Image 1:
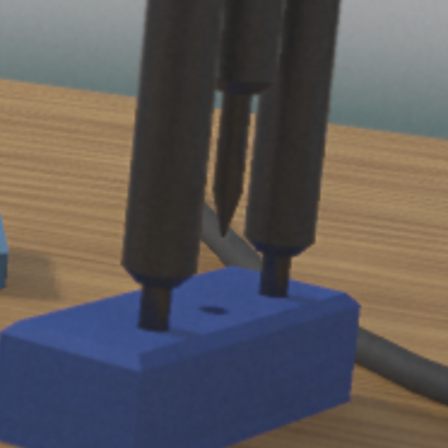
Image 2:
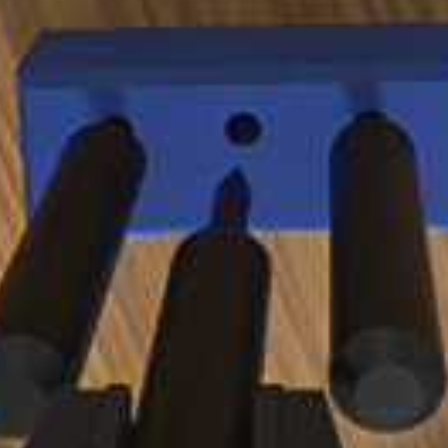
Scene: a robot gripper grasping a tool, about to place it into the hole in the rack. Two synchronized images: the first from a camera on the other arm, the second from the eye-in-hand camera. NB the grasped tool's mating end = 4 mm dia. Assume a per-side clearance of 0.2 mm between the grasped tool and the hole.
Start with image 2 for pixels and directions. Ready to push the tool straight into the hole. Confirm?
Yes. It's lined up and straight, so guide it straight in.
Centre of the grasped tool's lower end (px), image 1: (222, 236)
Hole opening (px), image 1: (215, 310)
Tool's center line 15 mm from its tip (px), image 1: (234, 123)
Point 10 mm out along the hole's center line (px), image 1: (223, 236)
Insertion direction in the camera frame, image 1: [-0.07, 0.98, 0.17]
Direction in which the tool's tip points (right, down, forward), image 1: [-0.07, 0.98, 0.17]
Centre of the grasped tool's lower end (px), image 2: (237, 168)
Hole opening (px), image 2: (242, 129)
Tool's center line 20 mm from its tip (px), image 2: (222, 265)
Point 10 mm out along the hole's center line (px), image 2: (236, 168)
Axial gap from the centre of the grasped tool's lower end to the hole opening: 10 mm
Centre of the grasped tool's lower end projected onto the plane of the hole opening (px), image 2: (243, 129)
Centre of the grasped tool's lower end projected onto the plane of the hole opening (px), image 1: (215, 310)
